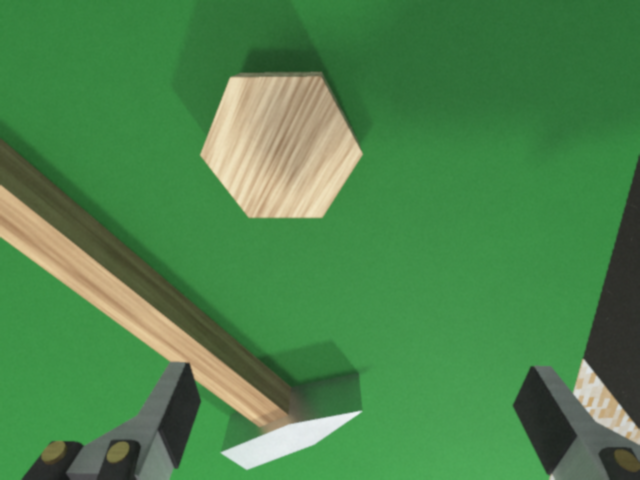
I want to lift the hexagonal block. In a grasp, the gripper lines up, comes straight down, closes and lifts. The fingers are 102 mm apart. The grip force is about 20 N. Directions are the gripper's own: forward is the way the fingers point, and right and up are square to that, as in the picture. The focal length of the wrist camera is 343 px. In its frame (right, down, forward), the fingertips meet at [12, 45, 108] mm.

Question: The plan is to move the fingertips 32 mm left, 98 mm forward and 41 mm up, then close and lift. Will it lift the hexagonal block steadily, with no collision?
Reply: Yes
